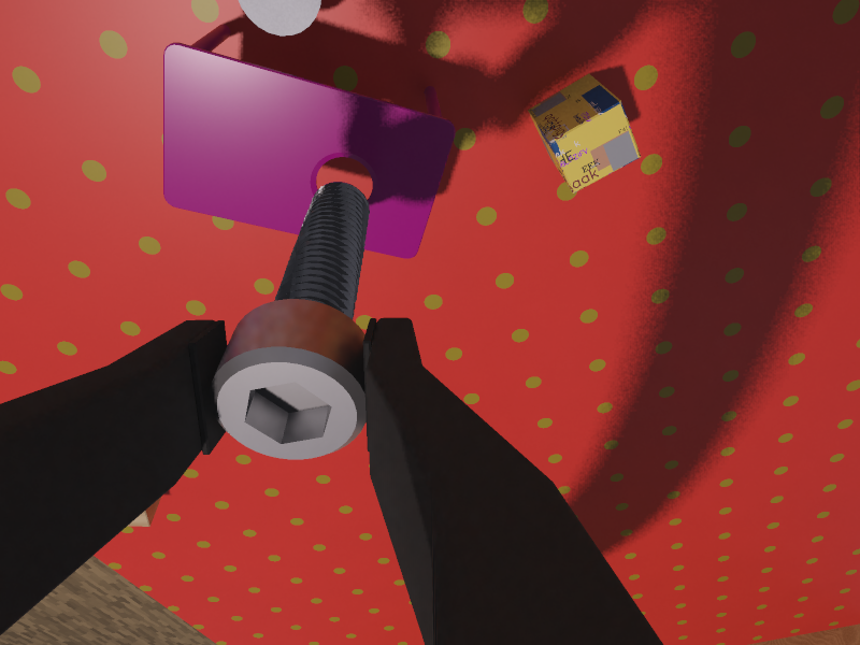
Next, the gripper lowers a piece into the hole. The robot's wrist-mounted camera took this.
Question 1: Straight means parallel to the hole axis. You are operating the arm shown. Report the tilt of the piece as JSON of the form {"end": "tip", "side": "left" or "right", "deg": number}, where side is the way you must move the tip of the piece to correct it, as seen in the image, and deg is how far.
{"end": "tip", "side": "left", "deg": 2}
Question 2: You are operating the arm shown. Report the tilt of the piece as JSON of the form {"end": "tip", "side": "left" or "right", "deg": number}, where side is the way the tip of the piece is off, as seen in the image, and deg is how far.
{"end": "tip", "side": "right", "deg": 2}
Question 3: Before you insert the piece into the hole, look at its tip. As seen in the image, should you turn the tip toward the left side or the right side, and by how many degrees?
The left side, 2 degrees
